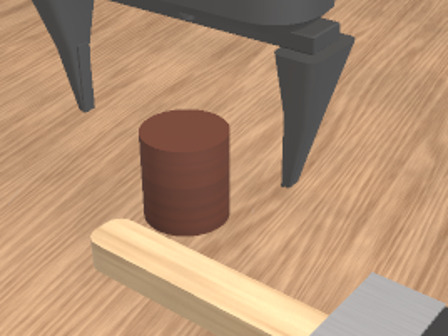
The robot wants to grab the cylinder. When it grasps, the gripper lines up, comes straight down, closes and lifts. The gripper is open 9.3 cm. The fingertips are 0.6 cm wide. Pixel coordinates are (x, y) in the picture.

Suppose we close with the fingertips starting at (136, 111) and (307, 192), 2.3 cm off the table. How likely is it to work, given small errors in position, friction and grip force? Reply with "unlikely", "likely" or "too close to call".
too close to call
